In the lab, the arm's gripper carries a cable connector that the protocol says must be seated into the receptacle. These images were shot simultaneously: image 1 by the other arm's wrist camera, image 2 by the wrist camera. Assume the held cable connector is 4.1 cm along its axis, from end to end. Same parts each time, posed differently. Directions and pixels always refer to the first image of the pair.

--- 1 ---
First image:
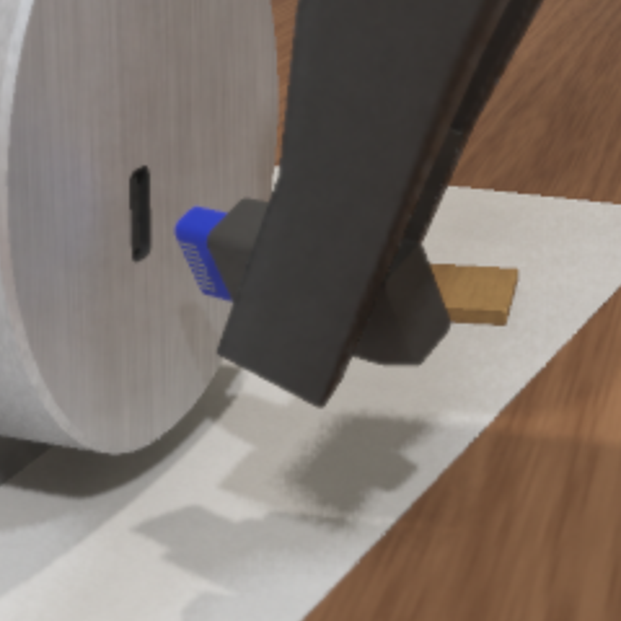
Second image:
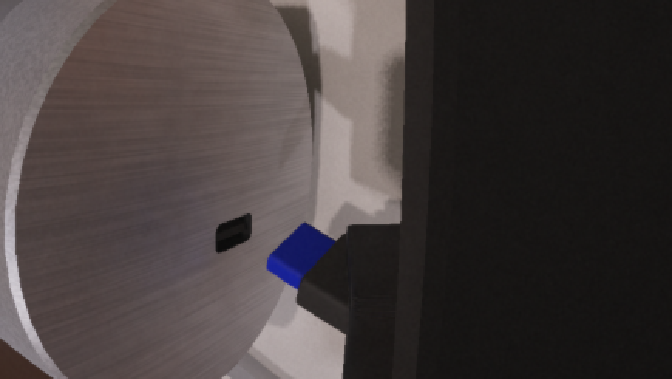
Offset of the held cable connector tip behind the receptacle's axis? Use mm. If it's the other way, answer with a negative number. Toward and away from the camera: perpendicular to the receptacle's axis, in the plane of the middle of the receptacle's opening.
-0.2
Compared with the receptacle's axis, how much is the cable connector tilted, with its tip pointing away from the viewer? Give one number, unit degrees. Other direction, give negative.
21
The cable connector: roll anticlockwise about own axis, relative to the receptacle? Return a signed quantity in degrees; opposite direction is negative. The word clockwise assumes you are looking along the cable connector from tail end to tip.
27
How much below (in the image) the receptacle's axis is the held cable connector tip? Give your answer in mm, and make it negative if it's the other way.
4.5

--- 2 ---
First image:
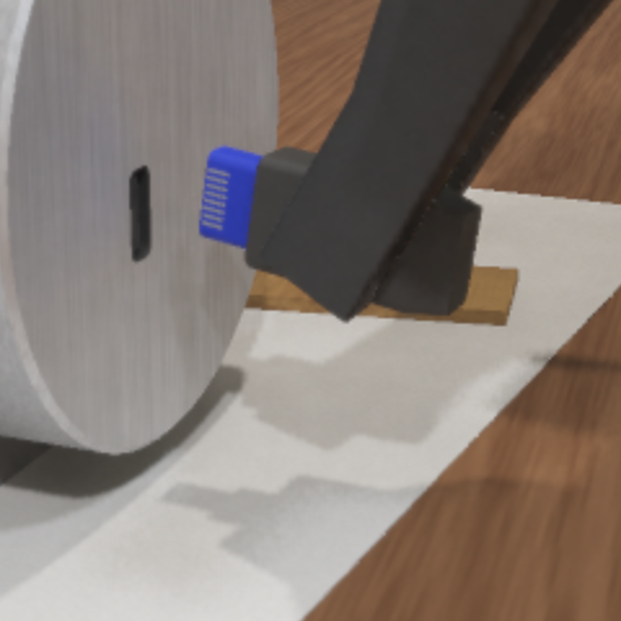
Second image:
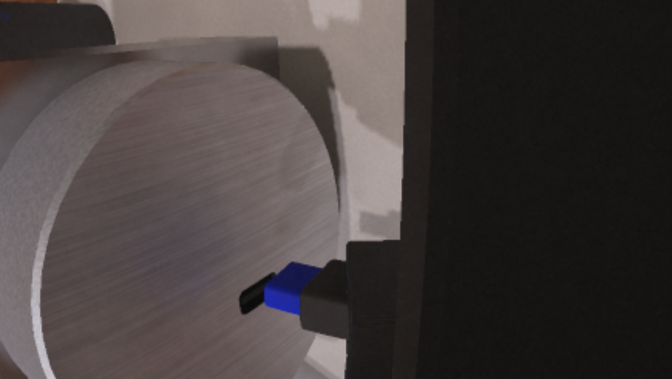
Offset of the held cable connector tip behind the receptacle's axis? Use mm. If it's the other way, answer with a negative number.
5.8
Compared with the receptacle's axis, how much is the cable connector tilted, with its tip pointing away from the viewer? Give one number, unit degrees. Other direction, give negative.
1
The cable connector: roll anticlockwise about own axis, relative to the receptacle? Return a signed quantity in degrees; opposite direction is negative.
-1
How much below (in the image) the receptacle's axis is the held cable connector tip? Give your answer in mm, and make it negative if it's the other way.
-4.5

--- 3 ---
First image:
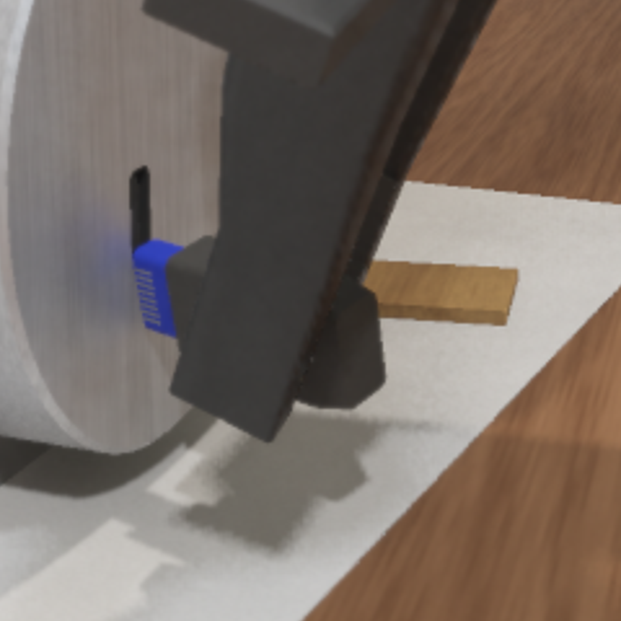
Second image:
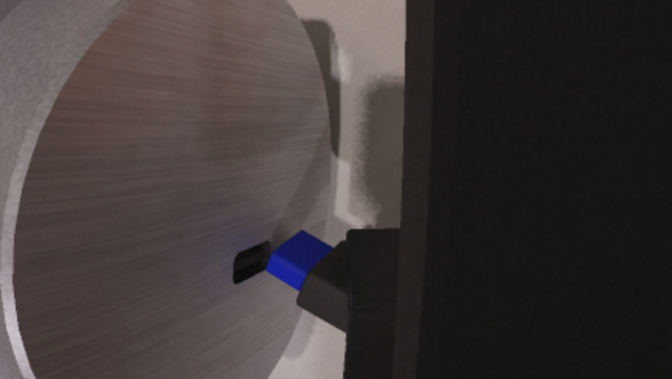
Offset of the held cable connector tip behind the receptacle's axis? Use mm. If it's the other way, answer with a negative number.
3.8
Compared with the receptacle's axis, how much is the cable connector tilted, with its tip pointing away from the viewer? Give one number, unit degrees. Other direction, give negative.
19
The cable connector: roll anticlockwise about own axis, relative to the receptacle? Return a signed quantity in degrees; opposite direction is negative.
12
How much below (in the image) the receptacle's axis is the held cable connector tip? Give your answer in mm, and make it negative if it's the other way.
10.3
